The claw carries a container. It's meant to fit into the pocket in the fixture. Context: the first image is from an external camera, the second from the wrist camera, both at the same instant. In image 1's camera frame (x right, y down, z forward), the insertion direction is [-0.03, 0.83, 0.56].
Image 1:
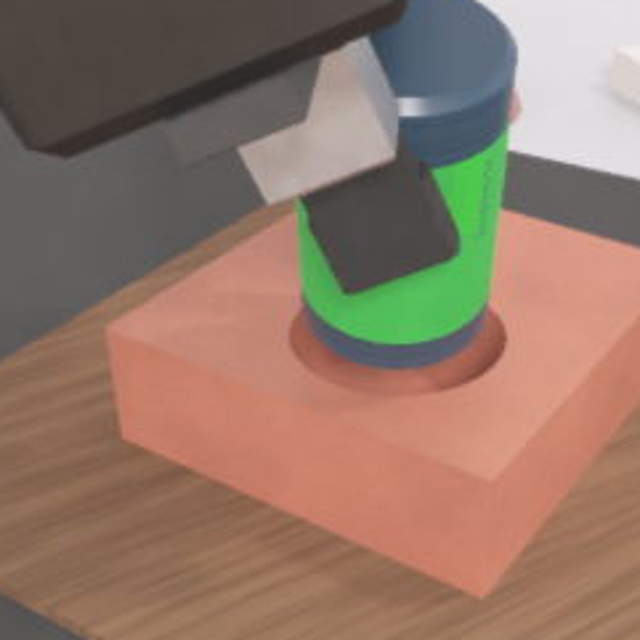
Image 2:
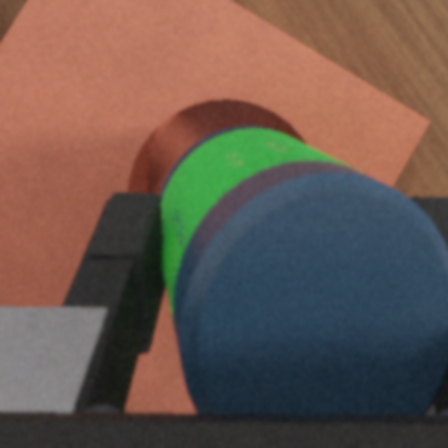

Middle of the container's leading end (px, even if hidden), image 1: (395,306)
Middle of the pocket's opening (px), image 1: (398,332)
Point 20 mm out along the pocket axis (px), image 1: (399,251)
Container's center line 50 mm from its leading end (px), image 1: (401,107)
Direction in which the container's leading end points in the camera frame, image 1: [-0.04, 0.65, 0.76]
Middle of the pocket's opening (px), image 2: (224,198)
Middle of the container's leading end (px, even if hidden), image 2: (242,210)
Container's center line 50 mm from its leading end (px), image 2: (302,289)
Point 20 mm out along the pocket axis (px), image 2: (214,220)
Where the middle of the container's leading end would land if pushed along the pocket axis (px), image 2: (246,200)
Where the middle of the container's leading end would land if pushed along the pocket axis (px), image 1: (394,345)

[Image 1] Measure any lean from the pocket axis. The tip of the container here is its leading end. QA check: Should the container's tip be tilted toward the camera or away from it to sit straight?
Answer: The tip should be tilted 15° toward the camera.

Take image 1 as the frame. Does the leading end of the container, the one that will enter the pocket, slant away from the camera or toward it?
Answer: away

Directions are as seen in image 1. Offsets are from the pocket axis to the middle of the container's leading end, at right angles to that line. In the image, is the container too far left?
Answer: Yes

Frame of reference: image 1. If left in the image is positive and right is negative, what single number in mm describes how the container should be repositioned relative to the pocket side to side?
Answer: -1 mm

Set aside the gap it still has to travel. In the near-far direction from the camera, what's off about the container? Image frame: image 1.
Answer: It's too near the camera.

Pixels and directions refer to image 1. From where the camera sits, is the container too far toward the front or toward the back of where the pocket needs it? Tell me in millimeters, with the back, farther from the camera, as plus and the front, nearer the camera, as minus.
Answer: -5 mm
